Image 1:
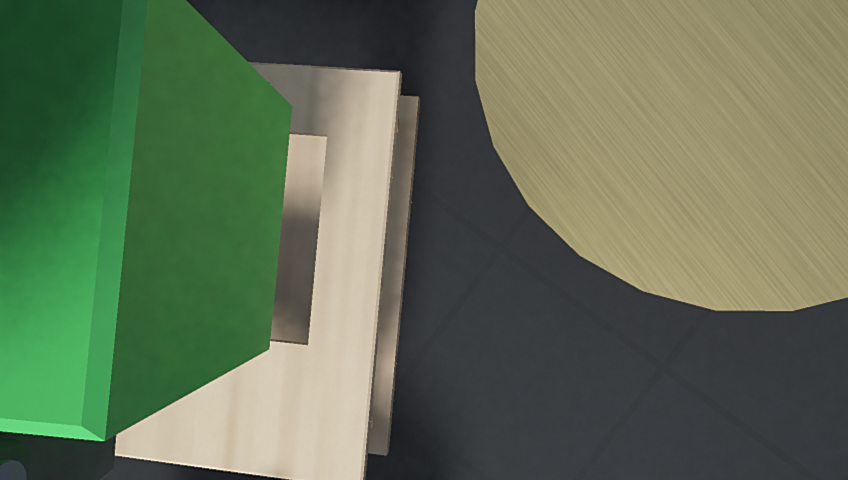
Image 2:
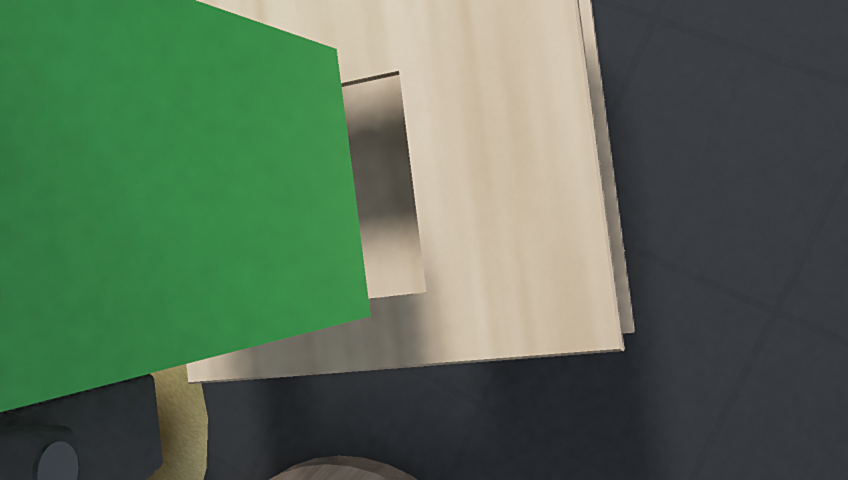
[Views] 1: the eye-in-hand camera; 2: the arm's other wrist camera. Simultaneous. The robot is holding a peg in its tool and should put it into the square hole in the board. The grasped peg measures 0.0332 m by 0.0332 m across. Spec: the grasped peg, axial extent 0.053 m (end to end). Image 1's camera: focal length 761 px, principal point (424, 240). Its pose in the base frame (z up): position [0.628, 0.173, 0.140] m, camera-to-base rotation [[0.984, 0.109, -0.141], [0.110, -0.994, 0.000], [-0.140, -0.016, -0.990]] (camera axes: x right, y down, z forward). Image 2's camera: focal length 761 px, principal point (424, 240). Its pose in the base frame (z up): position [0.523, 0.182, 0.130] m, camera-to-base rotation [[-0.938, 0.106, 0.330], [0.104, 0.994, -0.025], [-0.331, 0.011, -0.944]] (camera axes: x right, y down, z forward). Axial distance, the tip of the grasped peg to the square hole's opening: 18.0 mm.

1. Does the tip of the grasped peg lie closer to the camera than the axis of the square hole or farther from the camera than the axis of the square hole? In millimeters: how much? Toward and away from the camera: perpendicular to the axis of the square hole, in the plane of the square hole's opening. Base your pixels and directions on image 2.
0.5 mm closer
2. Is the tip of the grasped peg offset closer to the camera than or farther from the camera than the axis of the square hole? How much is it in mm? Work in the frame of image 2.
0.5 mm closer
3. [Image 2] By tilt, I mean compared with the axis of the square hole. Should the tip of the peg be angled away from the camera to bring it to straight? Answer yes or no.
yes
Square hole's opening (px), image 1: (217, 230)
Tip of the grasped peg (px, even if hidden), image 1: (163, 217)
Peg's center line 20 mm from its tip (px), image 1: (98, 208)
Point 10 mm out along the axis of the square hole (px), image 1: (189, 229)
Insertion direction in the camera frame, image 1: [0.14, 0.02, 0.99]
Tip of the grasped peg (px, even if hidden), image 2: (253, 201)
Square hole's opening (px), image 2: (313, 197)
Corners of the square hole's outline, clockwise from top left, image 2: (210, 111), (399, 70), (426, 292), (234, 313)
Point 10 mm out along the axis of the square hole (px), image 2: (280, 194)
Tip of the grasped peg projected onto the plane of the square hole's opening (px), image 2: (315, 205)
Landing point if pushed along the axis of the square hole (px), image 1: (216, 222)
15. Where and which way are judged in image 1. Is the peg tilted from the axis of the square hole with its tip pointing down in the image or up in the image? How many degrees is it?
0.7 deg down
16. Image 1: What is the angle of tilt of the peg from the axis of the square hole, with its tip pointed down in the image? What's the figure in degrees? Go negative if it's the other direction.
+0.7
